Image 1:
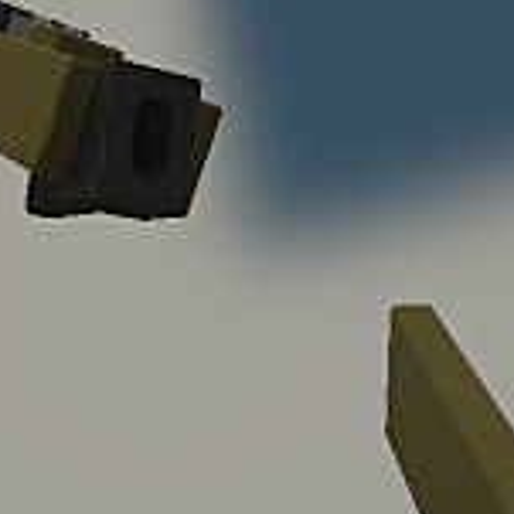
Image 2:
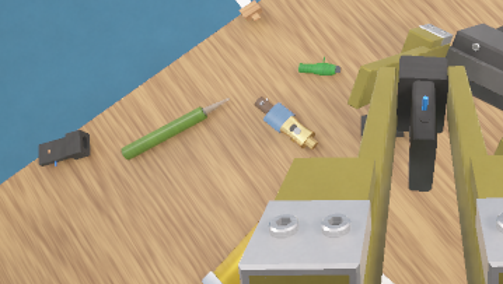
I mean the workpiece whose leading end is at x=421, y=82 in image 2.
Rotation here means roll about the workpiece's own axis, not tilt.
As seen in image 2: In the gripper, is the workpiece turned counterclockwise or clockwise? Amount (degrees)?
5 degrees clockwise
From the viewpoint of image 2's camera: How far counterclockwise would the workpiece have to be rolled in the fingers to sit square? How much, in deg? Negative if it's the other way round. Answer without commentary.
5
